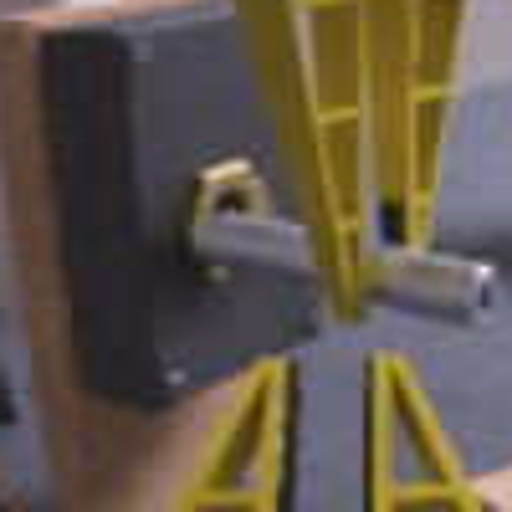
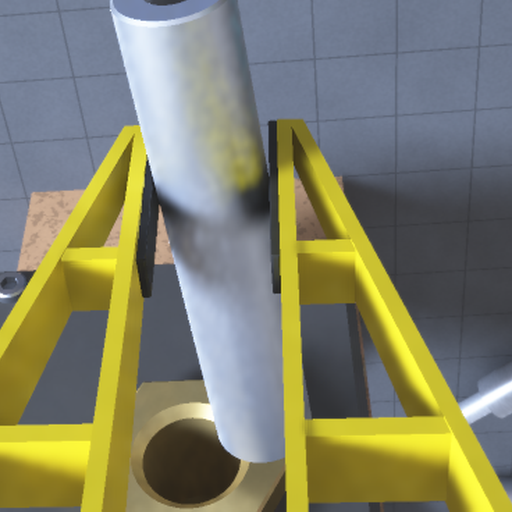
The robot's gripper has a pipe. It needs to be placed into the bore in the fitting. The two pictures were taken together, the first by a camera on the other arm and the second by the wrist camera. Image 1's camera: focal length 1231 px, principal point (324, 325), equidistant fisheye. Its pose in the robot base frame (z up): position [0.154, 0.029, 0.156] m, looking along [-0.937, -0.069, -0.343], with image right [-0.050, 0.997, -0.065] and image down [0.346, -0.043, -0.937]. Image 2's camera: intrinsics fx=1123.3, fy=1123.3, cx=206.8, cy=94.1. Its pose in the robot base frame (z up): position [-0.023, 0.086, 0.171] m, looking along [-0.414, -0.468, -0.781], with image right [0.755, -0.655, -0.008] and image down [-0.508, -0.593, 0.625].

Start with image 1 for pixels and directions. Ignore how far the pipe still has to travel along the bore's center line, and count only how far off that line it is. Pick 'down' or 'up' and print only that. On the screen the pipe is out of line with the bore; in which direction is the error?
down
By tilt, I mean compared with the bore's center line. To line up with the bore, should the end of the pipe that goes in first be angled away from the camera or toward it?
away
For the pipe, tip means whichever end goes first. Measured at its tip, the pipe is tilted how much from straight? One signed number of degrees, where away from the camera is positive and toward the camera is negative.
-6°
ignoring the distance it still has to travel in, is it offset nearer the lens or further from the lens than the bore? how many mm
nearer the lens, 8.9 mm
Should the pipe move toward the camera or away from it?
away
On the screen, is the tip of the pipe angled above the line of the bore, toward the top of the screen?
Yes
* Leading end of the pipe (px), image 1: (218, 239)
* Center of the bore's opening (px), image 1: (233, 221)
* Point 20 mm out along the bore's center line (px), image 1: (301, 232)
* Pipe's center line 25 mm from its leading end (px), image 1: (313, 260)
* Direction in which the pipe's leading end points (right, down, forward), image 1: [-0.83, -0.21, 0.52]
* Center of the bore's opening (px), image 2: (190, 453)
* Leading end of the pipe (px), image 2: (264, 422)
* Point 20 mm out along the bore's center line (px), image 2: (176, 357)
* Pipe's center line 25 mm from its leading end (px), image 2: (234, 282)
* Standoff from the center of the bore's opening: 4.8 mm
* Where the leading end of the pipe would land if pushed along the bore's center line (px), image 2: (265, 444)
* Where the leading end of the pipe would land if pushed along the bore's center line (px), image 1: (202, 236)
